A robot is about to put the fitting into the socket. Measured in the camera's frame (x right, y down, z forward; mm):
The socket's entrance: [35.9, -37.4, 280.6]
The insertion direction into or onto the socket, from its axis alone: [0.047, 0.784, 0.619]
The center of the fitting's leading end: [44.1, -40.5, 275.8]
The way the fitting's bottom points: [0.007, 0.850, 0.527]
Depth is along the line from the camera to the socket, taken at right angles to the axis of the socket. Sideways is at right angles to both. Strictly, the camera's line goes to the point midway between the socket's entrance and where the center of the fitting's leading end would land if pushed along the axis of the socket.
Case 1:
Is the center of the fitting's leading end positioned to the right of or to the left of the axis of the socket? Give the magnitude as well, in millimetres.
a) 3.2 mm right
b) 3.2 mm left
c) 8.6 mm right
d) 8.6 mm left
c
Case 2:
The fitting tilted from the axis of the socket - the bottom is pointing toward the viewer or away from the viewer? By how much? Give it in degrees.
7° toward
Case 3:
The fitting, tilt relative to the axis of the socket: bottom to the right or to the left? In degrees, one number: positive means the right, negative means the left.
-1
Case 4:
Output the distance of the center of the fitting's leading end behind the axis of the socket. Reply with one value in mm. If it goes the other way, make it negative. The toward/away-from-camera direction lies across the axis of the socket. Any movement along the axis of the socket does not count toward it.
-0.7
